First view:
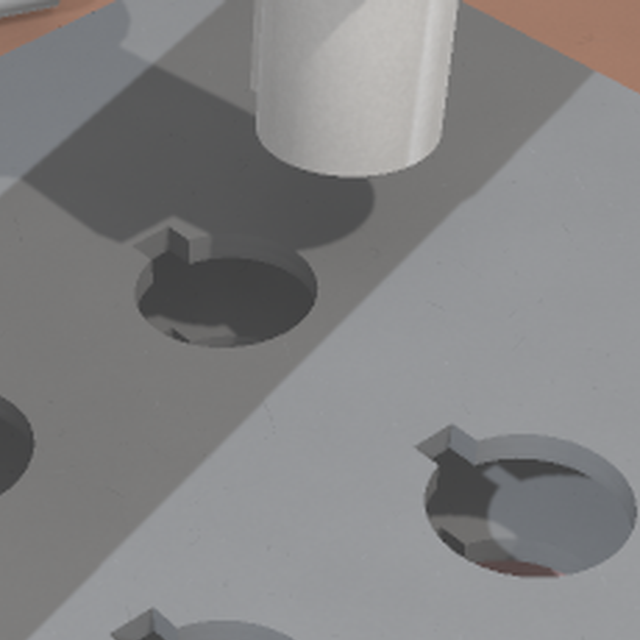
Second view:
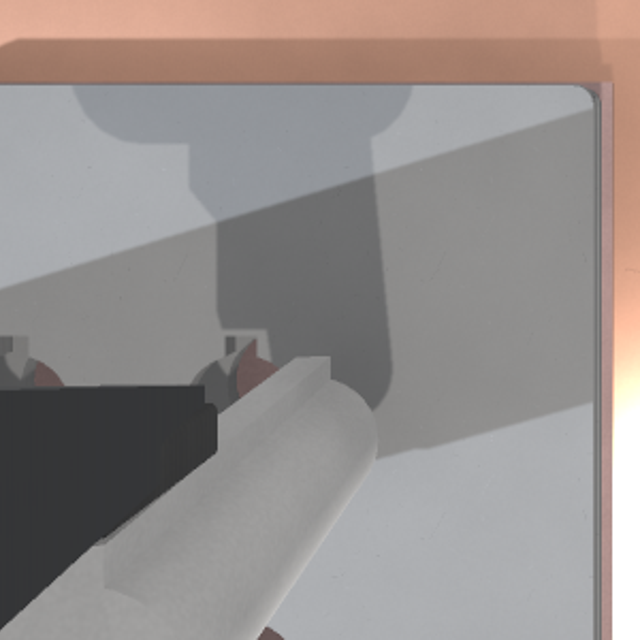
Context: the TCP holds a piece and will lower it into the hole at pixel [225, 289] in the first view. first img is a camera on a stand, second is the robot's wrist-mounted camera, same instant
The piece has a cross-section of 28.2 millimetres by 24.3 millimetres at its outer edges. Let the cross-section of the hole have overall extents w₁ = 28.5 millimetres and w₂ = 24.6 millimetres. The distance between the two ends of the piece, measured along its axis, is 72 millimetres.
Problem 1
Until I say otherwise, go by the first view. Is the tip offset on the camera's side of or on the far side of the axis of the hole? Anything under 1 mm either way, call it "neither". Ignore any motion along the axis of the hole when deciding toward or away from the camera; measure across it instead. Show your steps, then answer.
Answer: The first view: tip at [348, 127], hole at [225, 289]
The second view: tip at [312, 441], hole at [241, 413]
Let g be the gap along the axis, d the offset away from the first view's camera, and s the offset to the right in the first view
s ≈ 15.8 mm
In the first view it looks 20.7 mm out along the axis: 0.79 g + 0.61 d - 0.02 s = 20.7
In the second view it looks -6.8 mm out along the axis: 0.53 g - 0.83 d - 0.18 s = -6.8
Solving: g = 15.4 mm, d = 14.6 mm
Final answer: Far side
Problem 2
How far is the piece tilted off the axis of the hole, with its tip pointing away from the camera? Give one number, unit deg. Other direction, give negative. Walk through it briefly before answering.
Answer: If it were straight, the piece would be seen about 56° from end-on
It's seen about 60° from end-on
Its back end leans 60 - 56 = 4° away from the camera, so its tip points towards the camera
Final answer: -4
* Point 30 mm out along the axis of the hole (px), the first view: [224, 94]
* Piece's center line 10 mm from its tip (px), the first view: [354, 58]
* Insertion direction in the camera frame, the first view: [0.09, 0.66, 0.74]
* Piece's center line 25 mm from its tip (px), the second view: [258, 500]
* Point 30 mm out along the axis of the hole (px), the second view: [152, 476]
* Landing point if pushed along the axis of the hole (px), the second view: [343, 412]
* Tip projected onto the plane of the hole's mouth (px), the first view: [343, 222]
